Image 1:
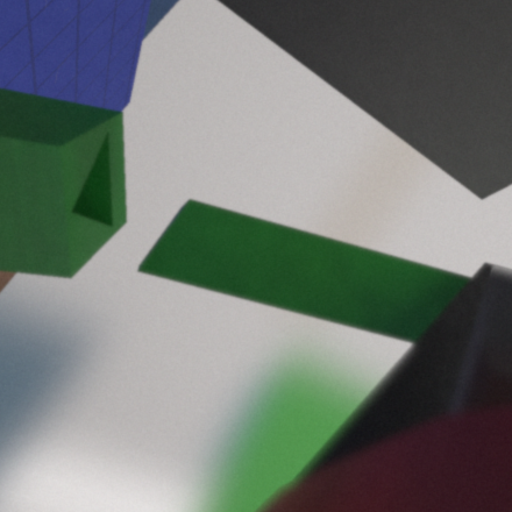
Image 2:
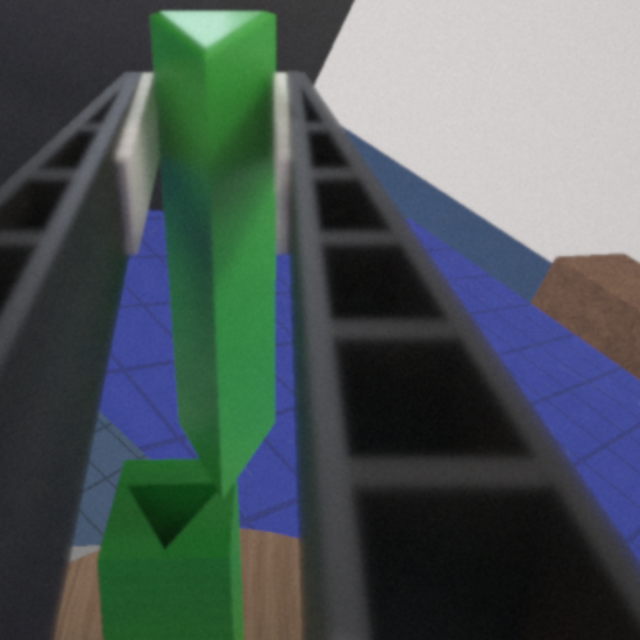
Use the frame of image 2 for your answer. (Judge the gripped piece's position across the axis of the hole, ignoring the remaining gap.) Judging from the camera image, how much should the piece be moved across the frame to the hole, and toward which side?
10 mm toward the left
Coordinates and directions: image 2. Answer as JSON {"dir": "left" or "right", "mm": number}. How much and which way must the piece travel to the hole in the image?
{"dir": "left", "mm": 10}
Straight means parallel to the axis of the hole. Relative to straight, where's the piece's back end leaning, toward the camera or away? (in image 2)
It's leaning toward the camera.
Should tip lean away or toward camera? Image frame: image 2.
toward
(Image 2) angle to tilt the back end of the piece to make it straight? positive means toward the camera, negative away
-15°
